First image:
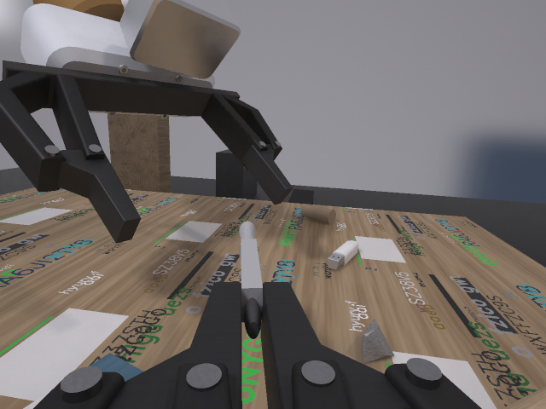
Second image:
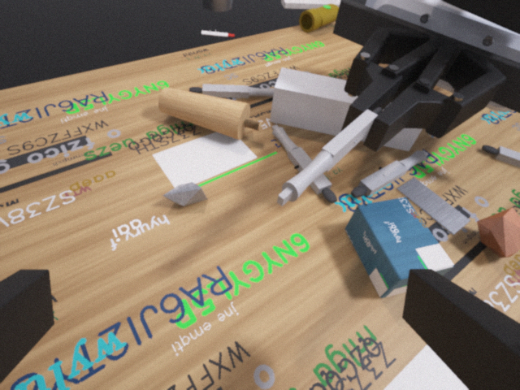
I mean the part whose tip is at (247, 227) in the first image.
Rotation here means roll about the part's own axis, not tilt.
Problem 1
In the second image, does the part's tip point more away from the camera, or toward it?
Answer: Toward
